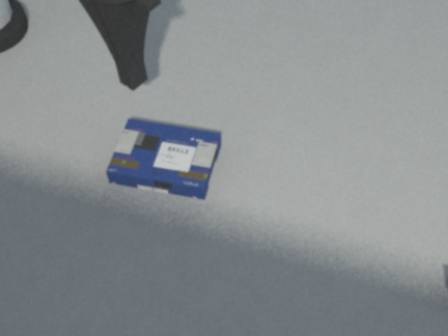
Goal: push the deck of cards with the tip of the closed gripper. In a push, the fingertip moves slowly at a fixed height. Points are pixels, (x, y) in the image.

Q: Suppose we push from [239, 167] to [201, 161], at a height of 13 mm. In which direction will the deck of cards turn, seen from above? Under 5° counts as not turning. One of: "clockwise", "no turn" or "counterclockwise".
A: no turn
